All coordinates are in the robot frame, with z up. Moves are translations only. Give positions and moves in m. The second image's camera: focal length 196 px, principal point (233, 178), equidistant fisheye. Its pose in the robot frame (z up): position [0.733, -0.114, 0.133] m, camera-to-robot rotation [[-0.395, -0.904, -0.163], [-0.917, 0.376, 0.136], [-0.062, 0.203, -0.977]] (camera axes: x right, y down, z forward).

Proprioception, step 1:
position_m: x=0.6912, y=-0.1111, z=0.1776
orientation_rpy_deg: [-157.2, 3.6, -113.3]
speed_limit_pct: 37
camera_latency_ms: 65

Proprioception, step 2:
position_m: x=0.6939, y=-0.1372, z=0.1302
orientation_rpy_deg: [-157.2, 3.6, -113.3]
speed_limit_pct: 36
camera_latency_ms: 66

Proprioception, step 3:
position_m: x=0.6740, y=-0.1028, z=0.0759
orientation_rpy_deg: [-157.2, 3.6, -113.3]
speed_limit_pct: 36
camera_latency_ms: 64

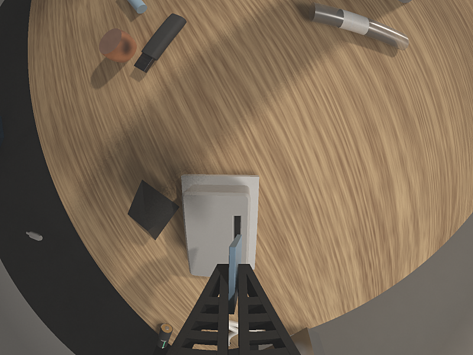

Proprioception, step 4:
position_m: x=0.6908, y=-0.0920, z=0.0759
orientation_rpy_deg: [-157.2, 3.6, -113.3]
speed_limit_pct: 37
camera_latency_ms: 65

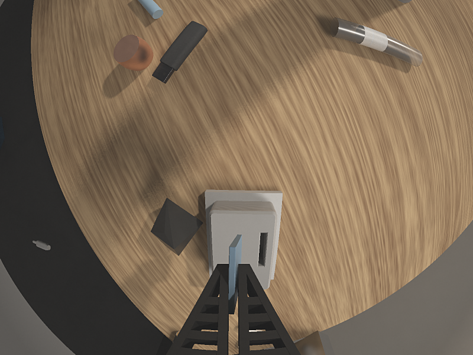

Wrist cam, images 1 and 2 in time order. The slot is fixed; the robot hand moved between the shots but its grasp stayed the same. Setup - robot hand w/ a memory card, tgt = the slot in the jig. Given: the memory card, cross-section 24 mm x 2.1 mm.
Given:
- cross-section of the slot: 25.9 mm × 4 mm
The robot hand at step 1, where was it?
x=0.6912, y=-0.1111, z=0.1776
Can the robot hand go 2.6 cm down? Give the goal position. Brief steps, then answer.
Now at x=0.6908, y=-0.0920, z=0.0759
Move by x=0.0000, y=0.0000, z=-0.0260
x: 0.6908 + 0.0000 = 0.6908
y: -0.0920 + 0.0000 = -0.0920
z: 0.0759 - 0.0260 = 0.0499
=> x=0.6908, y=-0.0920, z=0.0499
